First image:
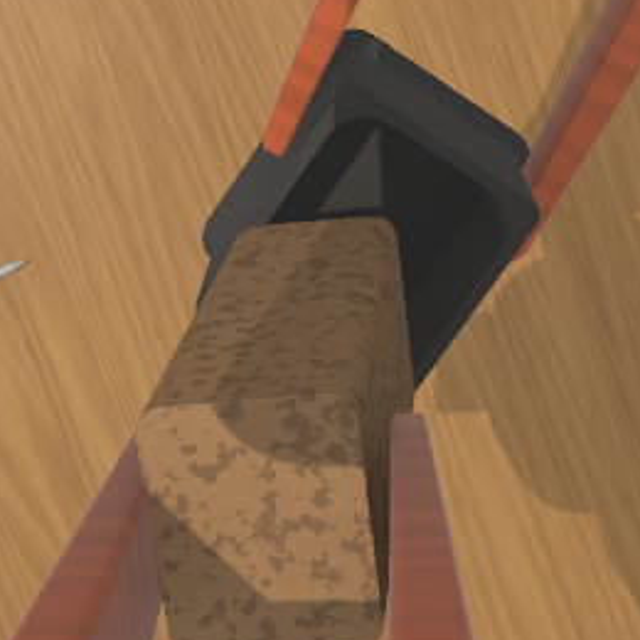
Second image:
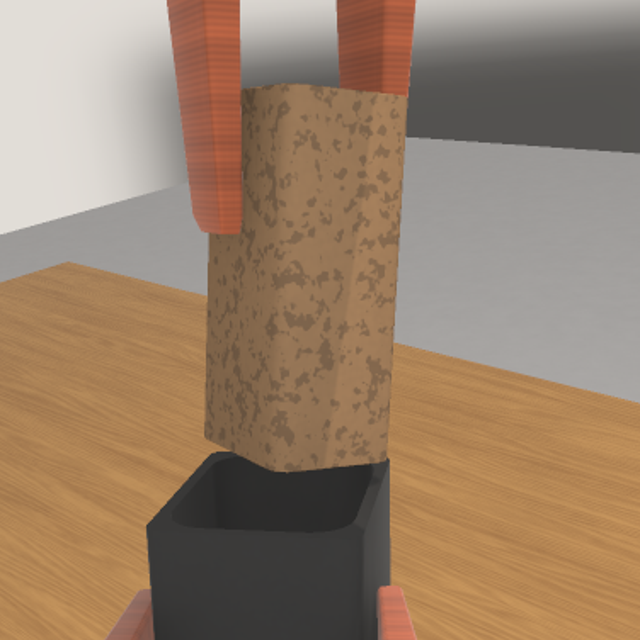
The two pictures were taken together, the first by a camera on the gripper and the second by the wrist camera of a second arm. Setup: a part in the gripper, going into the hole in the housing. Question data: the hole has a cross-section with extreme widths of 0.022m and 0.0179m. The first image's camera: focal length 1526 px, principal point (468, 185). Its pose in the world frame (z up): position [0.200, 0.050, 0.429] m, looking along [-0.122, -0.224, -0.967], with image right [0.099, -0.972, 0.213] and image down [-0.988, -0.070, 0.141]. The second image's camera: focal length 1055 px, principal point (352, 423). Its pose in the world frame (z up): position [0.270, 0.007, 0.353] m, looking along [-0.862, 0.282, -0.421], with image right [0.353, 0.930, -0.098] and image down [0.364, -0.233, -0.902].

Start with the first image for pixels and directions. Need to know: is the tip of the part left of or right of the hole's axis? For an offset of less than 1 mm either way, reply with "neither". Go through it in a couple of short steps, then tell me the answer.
Tip at (325, 320), hole at (367, 261)
Gap along the axis ≈ 2.7 mm
Pushed straight in, it lands at (326, 310)
Its miss has a component of 40.1 px left
Scale that way ≈ 11.67 px/mm
Offset = 40.1 / 11.67 = 3.4 mm
Answer: Left
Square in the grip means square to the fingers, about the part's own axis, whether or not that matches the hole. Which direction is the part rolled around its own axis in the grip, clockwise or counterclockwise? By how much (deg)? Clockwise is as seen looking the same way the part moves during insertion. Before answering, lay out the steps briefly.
Across its tip, its midline runs from (245, 327) to (406, 314)
Square in the fingers, that would run from (244, 320) to (406, 321)
So it's rolled about 5° counterclockwise
Answer: 5 deg counterclockwise
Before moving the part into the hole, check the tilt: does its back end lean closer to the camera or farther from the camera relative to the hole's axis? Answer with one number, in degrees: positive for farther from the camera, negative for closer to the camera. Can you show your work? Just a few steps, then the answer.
Tip at (325, 320)
30 mm back along its center line: (274, 487)
If it were straight, that would be at (315, 471)
The difference has a component of 17.5 px farther from the camera
At about 14.08 px/mm, that's 17.5 / 14.08 = 1.2 mm
Its back end leans asin(1.2 / 30) = 2° that way, so its tip points closer to the camera
Answer: 2
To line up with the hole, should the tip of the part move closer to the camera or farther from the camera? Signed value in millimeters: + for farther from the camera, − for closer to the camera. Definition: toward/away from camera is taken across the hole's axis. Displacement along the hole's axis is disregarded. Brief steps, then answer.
The first image: tip at (325, 320), hole at (367, 261)
The second image: tip at (293, 447), hole at (278, 490)
Let g be the gap along the axis, d the offset away from the first image's camera, and s the offset to the right in the first image
s ≈ -3.4 mm
In the first image it looks 5.0 mm out along the axis: 0.29 g + 0.96 d + 0.04 s = 5.0
In the second image it looks 4.4 mm out along the axis: 0.94 g + 0.32 d - 0.11 s = 4.4
Solving: g = 2.7 mm, d = 4.5 mm
Answer: -4.5
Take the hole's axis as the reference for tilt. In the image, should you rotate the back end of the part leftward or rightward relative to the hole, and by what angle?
Rightward, 5°
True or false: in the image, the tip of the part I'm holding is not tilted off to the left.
True
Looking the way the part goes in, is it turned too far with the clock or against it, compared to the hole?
Against it
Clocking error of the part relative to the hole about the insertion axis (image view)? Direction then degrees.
CCW 41 deg
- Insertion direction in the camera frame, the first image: [-0.07, -0.24, 0.97]
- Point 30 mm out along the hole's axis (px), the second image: (267, 188)
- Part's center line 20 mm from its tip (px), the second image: (300, 257)
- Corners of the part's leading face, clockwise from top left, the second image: (198, 435), (306, 426), (394, 461), (276, 474)
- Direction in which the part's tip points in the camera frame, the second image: [-0.05, 0.98, 0.21]
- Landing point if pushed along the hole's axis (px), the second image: (293, 472)
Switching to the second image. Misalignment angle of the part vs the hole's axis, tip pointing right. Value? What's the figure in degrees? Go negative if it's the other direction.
-4
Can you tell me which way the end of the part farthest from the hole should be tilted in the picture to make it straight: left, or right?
Left
